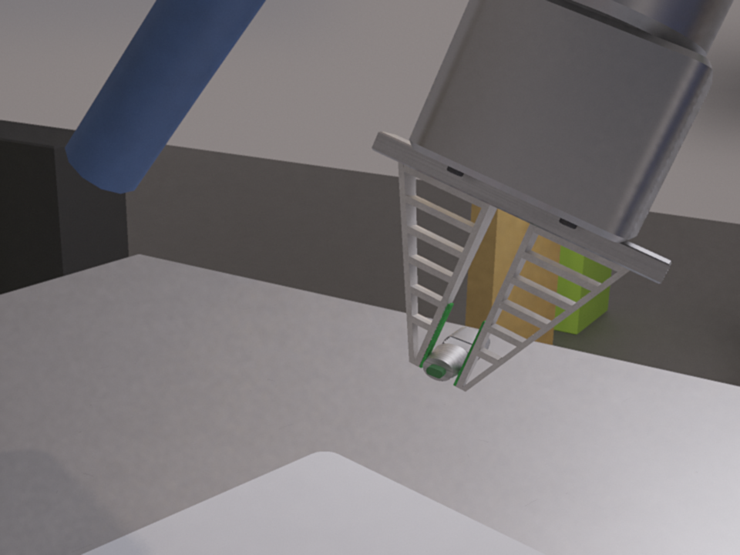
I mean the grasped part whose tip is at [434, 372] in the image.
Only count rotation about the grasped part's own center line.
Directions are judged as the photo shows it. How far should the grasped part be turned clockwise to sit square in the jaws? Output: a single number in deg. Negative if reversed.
5
